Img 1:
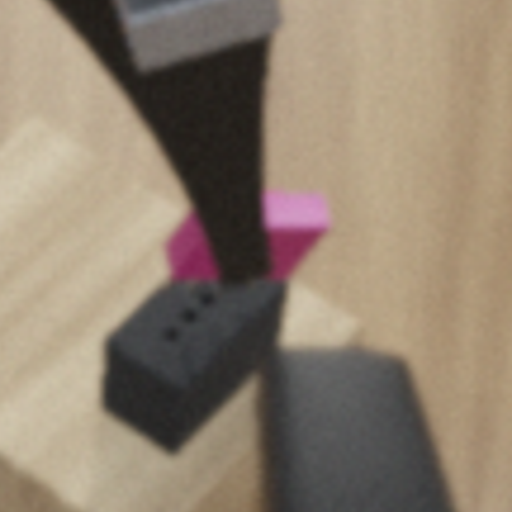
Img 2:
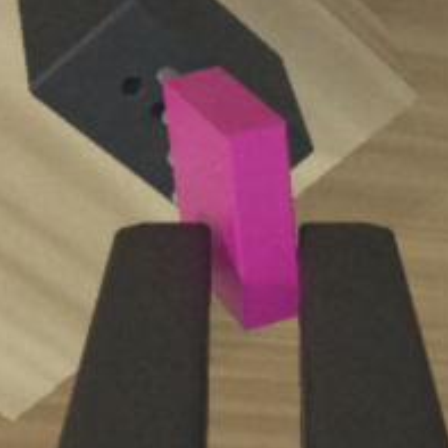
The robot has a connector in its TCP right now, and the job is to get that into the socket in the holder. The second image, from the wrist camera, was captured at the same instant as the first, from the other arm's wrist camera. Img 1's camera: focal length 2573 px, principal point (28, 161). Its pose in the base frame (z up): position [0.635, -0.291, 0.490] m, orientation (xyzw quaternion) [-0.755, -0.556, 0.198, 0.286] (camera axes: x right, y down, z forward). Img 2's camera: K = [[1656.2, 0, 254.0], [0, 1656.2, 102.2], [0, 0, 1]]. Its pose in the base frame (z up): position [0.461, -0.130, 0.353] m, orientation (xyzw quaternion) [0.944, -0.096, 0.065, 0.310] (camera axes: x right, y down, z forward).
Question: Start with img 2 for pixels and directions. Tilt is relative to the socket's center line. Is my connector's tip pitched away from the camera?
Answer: Yes.
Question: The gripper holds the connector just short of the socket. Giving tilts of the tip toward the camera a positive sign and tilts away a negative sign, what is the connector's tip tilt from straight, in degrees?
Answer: -13°
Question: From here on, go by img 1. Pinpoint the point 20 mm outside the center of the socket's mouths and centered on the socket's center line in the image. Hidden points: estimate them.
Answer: (210, 200)
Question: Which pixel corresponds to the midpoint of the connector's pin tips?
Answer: (204, 288)
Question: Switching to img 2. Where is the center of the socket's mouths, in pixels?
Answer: (176, 123)
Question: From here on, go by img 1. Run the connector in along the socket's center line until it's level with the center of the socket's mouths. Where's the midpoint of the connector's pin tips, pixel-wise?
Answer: (203, 302)
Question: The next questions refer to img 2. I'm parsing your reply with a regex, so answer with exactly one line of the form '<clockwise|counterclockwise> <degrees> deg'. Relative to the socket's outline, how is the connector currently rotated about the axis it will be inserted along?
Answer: clockwise 40 deg
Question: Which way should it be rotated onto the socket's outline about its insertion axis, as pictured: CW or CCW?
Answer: CCW
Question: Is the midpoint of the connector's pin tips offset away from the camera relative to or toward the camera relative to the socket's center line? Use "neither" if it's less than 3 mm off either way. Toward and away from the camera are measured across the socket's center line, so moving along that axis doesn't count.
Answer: neither
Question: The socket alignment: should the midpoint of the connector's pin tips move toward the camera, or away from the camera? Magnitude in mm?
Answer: 1 mm away
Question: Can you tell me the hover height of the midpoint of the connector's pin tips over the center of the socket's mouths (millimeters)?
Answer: 3
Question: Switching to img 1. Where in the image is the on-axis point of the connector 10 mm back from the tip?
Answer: (235, 249)
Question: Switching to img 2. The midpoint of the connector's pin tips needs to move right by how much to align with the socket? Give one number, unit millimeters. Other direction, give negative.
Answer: 1
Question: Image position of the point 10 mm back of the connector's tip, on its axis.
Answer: (217, 180)
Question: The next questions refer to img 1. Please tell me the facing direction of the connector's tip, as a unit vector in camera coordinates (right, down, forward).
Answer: [-0.30, 0.50, 0.81]
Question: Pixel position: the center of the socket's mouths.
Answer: (198, 307)
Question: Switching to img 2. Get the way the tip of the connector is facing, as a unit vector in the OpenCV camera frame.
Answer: [-0.37, -0.31, 0.88]
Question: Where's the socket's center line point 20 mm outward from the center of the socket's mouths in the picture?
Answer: (217, 285)
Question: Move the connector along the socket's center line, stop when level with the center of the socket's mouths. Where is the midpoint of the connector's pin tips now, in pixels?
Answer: (168, 116)
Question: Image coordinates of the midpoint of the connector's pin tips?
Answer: (173, 136)
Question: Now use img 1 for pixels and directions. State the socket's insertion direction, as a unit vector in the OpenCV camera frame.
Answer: [-0.02, 0.65, 0.76]
